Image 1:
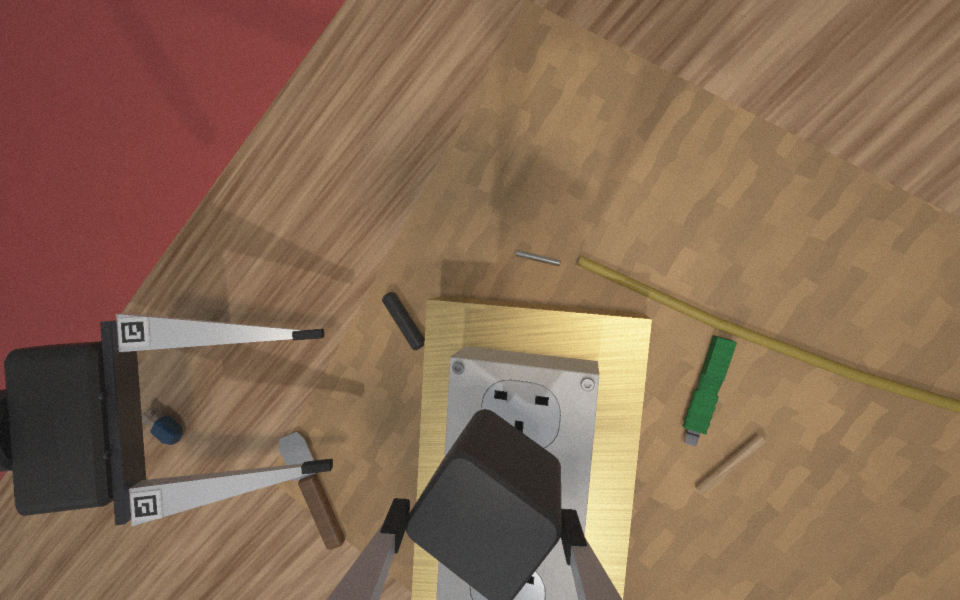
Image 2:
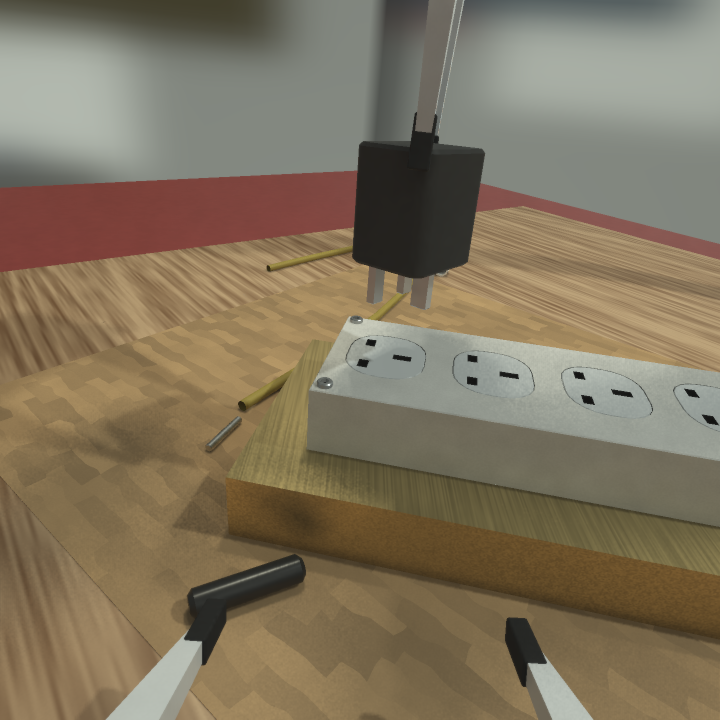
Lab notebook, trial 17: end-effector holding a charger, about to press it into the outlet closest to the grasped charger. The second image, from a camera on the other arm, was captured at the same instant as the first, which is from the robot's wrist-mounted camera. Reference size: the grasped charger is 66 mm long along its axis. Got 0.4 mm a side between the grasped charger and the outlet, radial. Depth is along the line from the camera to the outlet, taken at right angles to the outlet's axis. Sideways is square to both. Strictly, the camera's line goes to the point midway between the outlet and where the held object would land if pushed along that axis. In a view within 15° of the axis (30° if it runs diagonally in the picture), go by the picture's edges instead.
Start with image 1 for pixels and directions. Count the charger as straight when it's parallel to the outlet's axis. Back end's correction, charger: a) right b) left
b

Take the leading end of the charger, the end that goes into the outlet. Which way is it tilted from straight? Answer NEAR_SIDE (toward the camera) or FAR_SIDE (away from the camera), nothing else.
FAR_SIDE

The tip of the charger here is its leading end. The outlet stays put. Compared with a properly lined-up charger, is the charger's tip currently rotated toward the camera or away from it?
The tip is rotated 2° away from the camera.

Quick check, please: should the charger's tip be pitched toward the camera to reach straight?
Yes

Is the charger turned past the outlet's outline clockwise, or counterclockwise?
clockwise

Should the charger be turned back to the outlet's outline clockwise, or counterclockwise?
counterclockwise

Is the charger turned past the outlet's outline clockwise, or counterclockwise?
clockwise

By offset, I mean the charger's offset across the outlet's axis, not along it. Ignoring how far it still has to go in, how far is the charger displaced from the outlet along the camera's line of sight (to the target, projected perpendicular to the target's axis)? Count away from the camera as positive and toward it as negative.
+7 mm
